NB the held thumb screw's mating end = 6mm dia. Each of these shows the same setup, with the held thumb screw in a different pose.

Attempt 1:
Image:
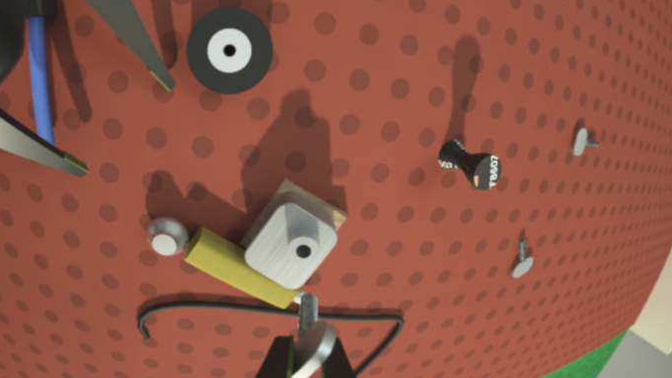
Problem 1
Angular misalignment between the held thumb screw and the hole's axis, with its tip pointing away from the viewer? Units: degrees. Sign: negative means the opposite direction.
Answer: 0

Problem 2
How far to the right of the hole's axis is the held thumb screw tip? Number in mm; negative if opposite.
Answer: 2.2

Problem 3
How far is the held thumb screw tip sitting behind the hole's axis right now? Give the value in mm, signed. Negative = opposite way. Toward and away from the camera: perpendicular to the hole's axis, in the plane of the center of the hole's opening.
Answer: 1.7

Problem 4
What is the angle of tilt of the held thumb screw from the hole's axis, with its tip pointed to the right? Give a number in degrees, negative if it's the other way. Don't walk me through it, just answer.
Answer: 1
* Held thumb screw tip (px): [308, 299]
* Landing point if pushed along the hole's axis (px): [308, 255]
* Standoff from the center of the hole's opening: 38.1 mm

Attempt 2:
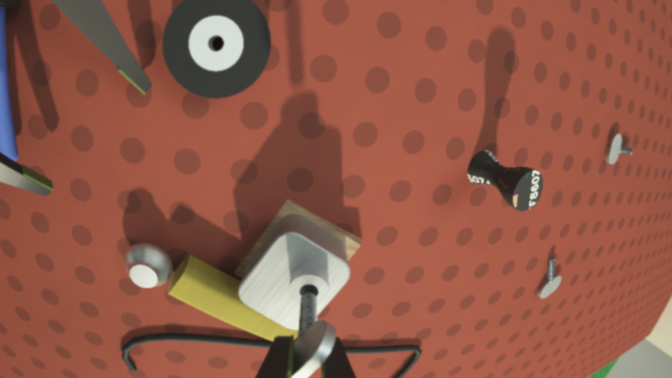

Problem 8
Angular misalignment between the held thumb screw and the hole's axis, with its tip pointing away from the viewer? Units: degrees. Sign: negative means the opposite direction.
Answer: 0

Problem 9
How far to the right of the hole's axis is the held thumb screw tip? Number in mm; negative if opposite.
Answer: 0.0

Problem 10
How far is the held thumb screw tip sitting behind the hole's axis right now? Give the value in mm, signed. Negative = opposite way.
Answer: 0.0

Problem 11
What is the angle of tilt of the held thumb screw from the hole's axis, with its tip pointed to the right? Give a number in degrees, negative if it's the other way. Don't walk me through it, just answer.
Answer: 0
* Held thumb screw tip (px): [308, 299]
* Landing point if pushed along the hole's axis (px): [309, 291]
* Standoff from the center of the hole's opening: 5.3 mm

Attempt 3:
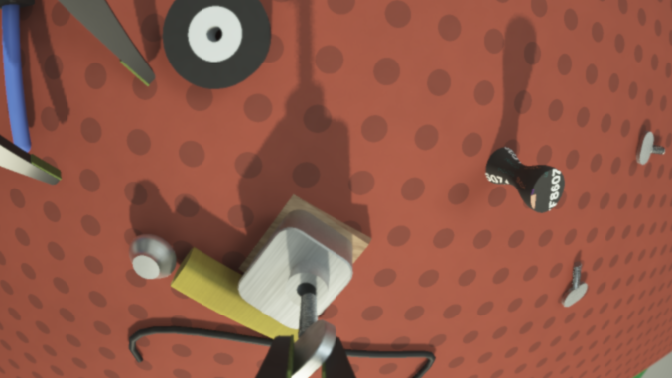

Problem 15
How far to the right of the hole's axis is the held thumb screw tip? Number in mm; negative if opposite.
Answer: 1.6

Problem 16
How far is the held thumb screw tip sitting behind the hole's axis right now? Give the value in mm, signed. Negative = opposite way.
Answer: 3.0

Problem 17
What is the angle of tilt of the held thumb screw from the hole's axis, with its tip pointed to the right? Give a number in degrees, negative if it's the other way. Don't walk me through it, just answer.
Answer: -6
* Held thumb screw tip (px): [308, 299]
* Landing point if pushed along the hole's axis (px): [309, 298]
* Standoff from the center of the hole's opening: 0.9 mm

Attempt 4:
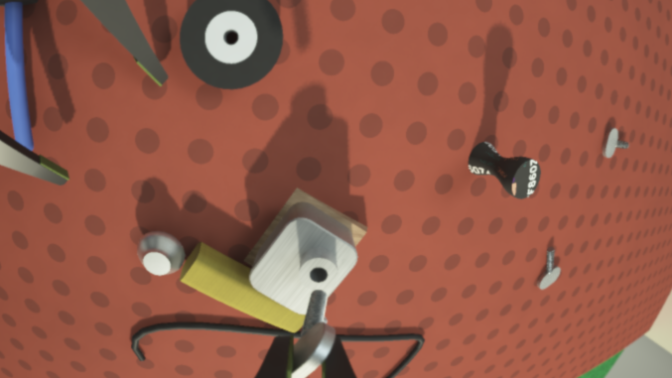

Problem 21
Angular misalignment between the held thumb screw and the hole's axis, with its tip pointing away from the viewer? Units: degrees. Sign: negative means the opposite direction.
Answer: -4

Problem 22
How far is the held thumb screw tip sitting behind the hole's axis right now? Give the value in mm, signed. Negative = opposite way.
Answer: 1.5

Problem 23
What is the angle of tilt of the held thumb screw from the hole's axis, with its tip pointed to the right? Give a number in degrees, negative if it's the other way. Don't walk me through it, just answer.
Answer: 7
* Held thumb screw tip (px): [319, 295]
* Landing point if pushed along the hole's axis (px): [318, 278]
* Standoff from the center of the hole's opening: 13.0 mm

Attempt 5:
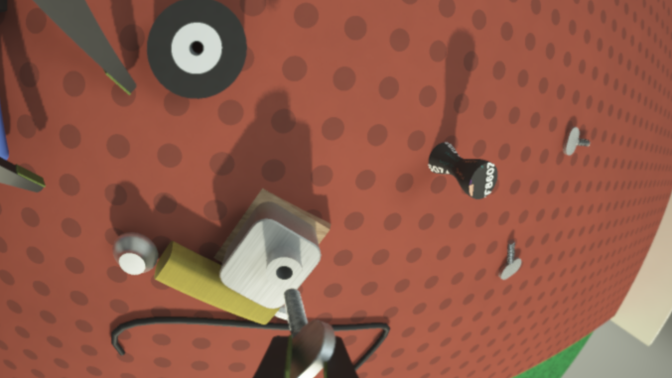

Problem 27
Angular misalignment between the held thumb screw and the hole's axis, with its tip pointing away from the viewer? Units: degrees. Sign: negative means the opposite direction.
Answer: -3

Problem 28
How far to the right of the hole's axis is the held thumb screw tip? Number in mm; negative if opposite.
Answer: 2.4

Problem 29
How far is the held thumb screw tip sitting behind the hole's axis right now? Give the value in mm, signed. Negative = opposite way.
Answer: -3.7

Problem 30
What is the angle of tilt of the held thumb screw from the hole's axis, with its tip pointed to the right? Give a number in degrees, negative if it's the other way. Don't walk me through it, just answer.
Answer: -5
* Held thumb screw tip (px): [291, 294]
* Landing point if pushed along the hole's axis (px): [289, 265]
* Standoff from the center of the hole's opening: 21.5 mm

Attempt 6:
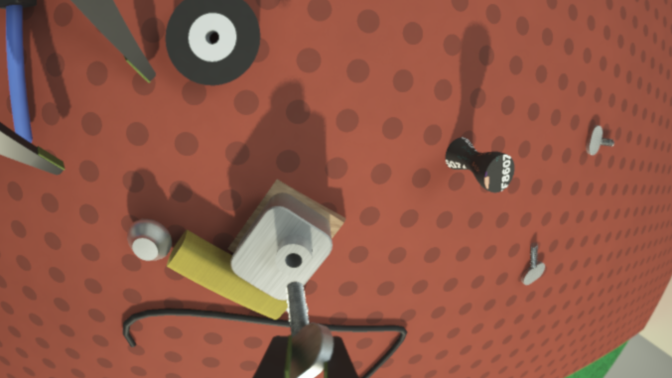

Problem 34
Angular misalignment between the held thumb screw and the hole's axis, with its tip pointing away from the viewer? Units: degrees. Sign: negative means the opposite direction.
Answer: -13

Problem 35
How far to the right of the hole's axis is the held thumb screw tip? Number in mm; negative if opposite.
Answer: 1.6

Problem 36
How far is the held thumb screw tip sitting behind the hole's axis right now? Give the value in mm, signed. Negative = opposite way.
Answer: -0.9

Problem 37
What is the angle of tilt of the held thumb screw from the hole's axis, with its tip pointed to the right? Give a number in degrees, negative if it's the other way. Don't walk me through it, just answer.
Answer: -9
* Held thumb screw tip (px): [294, 286]
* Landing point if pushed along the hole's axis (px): [297, 259]
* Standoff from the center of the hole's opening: 22.7 mm

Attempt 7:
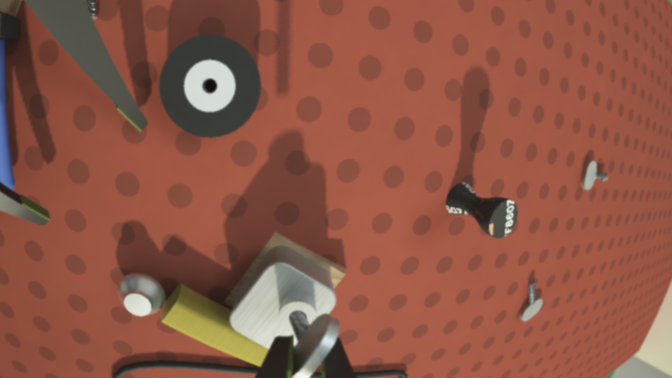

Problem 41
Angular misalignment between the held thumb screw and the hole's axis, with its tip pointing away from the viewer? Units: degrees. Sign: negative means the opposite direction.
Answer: 12

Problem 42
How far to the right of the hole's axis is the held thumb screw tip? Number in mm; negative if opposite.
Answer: -0.3

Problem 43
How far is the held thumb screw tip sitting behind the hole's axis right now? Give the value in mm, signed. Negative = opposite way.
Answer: -5.6

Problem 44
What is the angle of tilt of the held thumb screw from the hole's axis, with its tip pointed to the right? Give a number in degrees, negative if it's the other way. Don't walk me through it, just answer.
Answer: -7
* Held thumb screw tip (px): [297, 317]
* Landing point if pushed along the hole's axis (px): [296, 305]
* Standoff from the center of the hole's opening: 9.7 mm

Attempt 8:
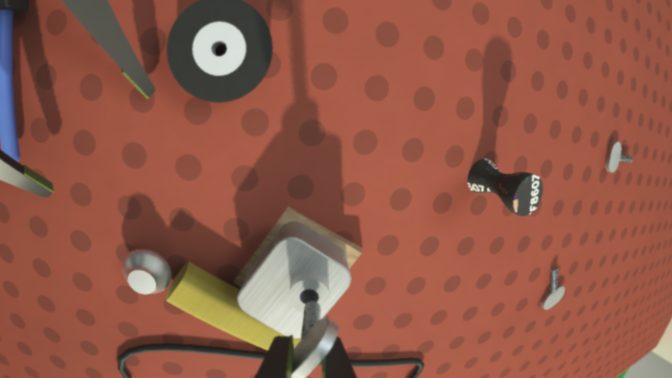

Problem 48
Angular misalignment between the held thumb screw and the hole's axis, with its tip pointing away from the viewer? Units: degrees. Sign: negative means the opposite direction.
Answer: 5

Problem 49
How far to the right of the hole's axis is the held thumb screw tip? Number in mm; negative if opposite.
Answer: 1.2

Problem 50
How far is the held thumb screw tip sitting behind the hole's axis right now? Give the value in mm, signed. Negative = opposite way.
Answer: 2.9

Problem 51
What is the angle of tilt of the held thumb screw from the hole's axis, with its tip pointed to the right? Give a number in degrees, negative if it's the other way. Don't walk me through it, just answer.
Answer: 1
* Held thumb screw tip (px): [312, 307]
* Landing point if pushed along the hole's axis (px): [312, 303]
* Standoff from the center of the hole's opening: 3.1 mm
